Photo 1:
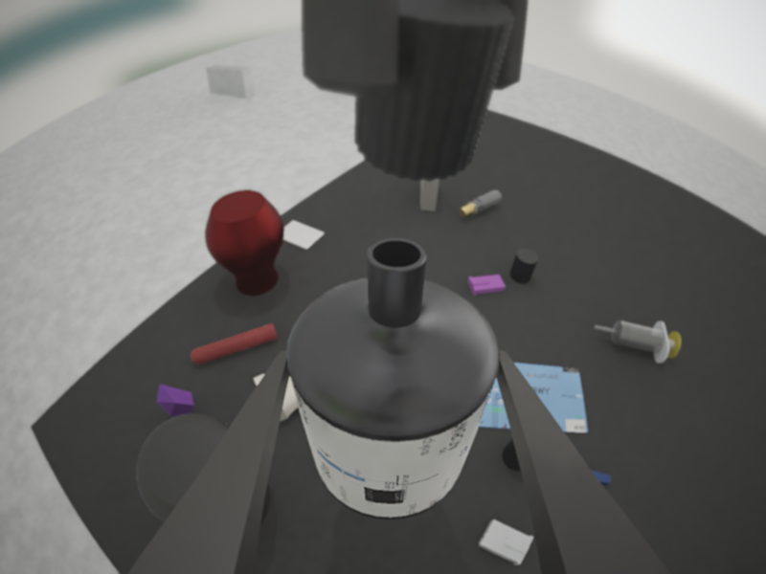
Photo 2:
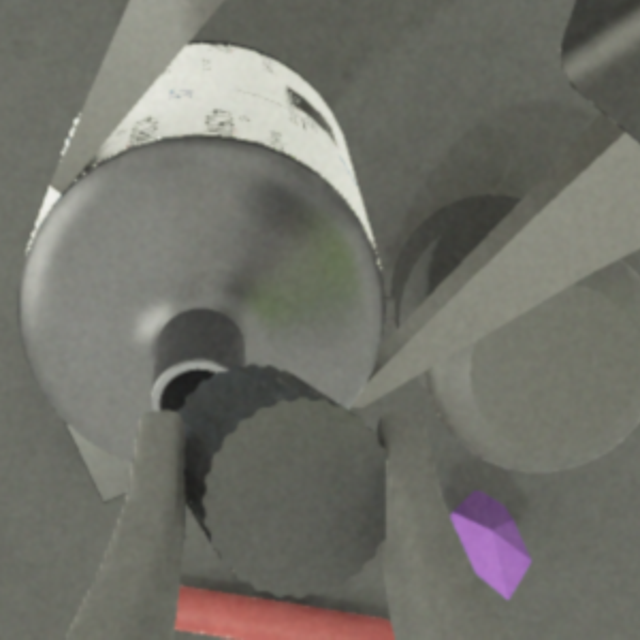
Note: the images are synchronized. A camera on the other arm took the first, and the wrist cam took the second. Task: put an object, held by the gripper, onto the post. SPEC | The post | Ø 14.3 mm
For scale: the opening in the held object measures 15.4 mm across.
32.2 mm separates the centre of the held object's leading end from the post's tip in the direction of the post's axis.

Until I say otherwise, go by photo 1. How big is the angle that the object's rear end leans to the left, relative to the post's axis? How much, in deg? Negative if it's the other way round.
-5

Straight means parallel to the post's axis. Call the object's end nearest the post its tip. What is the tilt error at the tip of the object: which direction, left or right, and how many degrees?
Left, 5°
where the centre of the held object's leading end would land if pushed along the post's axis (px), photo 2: (246, 331)
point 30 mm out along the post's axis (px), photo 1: (400, 130)
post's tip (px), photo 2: (198, 404)
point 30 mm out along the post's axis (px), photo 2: (194, 522)

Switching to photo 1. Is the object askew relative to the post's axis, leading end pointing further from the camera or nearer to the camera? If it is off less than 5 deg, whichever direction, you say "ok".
further

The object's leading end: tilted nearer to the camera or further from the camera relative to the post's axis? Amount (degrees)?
further, 21 deg
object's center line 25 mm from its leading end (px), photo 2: (300, 497)
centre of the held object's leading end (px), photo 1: (415, 139)
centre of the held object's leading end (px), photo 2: (251, 447)
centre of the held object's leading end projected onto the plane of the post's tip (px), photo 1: (407, 288)

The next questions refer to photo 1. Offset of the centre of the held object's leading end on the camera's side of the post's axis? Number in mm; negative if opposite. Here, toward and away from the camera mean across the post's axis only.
13
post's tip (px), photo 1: (396, 253)
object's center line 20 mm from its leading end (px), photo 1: (432, 31)
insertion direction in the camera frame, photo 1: [-0.01, 0.78, 0.62]

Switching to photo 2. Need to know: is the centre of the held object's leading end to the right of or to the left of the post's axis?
right

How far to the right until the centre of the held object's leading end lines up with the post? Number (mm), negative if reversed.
-7

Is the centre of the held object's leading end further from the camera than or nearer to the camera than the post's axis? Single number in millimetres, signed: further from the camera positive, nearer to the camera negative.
-12
